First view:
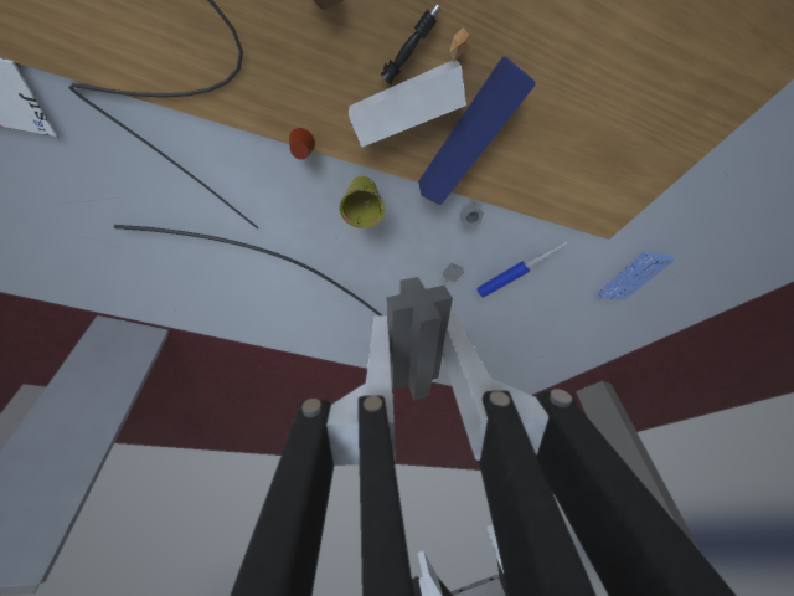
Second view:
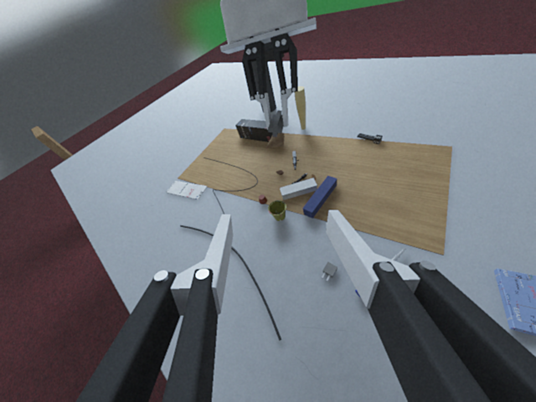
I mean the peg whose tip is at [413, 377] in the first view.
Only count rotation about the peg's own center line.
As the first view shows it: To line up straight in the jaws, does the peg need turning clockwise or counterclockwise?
clockwise
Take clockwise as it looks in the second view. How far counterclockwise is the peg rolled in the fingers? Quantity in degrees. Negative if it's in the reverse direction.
-13.7
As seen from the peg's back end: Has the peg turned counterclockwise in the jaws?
yes
